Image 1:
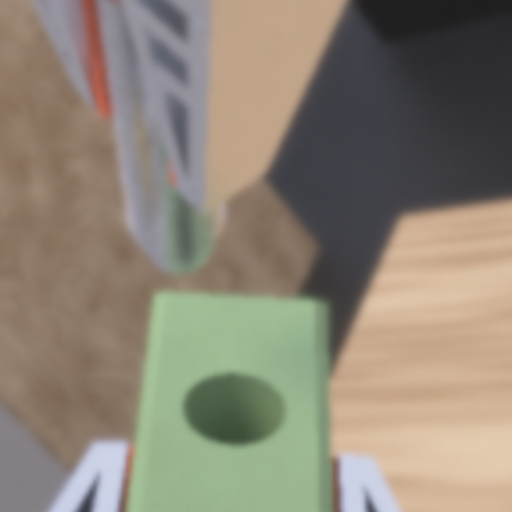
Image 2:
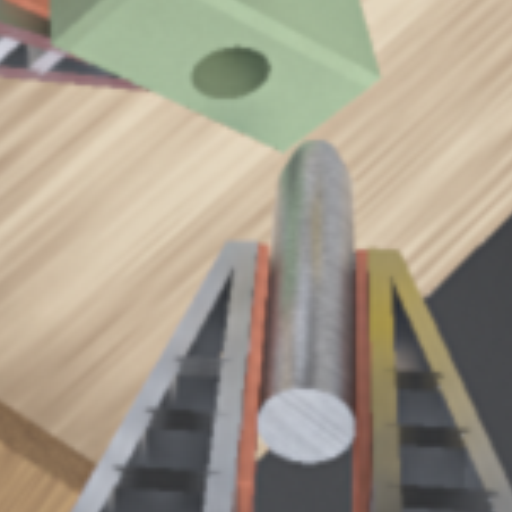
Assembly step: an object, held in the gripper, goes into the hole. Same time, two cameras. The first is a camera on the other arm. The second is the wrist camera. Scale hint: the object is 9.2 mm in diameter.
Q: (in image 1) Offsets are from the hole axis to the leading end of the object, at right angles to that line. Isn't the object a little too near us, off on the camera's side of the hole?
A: No
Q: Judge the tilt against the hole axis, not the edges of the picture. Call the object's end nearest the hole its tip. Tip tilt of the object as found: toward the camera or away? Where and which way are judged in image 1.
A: As found, the tip is tilted 20° away from the camera.
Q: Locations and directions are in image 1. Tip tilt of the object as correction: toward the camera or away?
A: As correction, the tip should be tilted 20° toward the camera.
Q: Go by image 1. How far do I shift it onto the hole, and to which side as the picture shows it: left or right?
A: 5.8 mm to the right
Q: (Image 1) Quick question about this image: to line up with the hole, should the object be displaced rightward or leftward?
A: It should be displaced rightward.
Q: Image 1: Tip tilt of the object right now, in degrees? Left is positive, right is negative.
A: -4°
